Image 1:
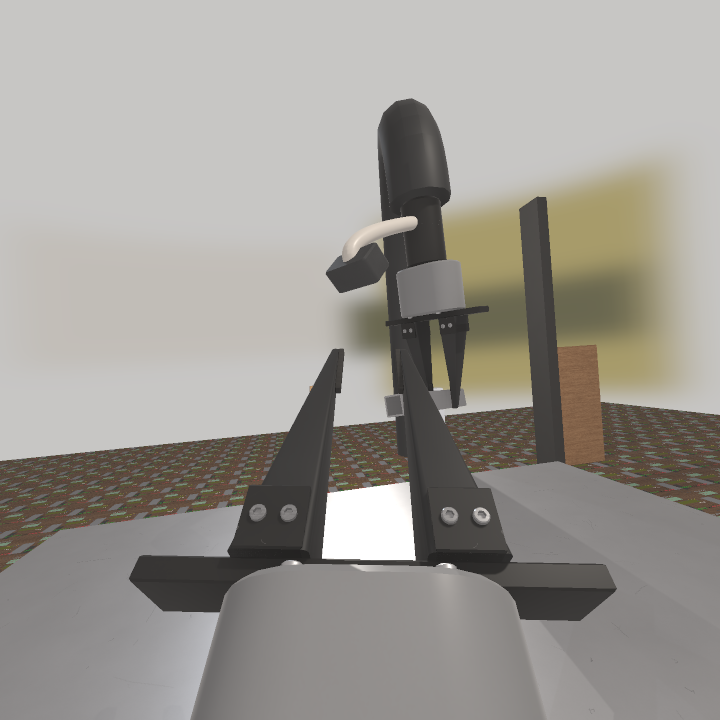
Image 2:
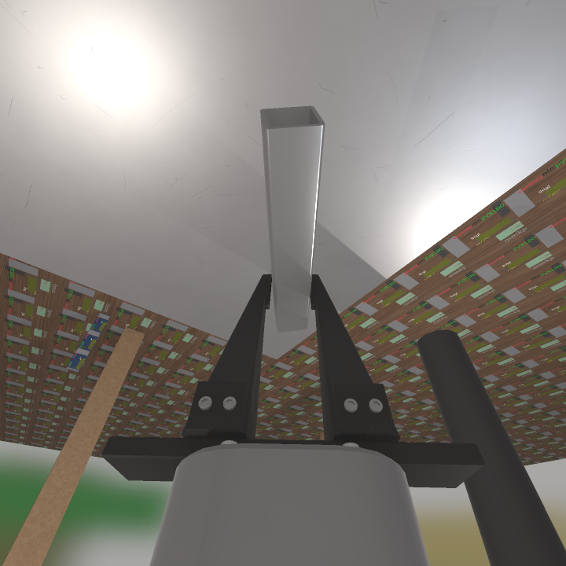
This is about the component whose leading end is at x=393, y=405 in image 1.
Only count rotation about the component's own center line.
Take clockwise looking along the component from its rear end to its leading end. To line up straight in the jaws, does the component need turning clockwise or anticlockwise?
Anticlockwise
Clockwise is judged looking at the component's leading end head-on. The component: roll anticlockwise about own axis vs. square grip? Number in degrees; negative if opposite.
9
